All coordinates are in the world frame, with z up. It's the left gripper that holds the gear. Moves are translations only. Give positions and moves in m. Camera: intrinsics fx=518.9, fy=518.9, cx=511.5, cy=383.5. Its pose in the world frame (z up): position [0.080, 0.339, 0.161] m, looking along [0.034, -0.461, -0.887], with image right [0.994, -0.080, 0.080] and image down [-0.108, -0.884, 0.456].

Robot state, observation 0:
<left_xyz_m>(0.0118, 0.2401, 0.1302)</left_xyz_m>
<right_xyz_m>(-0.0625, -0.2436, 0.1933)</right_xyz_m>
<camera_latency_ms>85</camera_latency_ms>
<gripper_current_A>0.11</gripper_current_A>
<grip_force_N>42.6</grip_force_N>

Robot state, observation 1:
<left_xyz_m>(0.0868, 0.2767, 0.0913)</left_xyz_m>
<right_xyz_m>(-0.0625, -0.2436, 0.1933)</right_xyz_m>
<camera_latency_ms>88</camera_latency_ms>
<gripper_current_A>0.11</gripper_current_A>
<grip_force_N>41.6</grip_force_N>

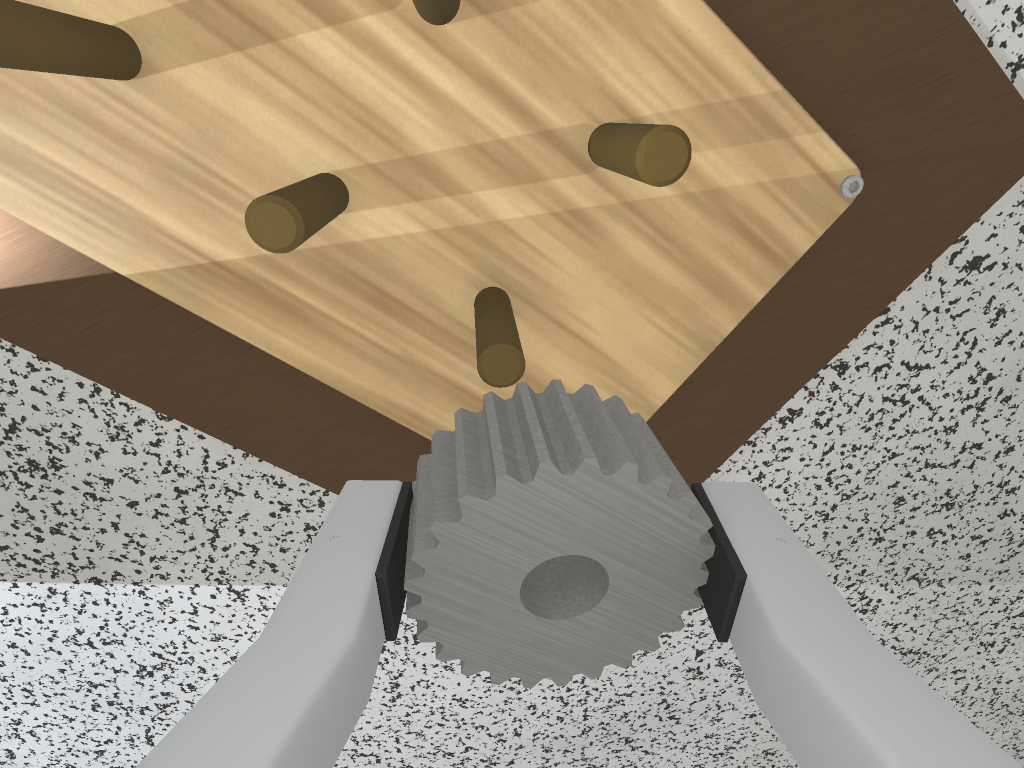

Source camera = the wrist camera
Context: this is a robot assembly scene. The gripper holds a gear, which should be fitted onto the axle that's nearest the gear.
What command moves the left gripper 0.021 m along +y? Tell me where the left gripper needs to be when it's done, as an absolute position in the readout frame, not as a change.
(0.0868, 0.2977, 0.0913)
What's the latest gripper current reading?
0.11 A
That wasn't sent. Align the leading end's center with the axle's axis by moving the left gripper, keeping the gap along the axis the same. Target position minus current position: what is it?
(-0.0039, 0.0071, 0.0000)
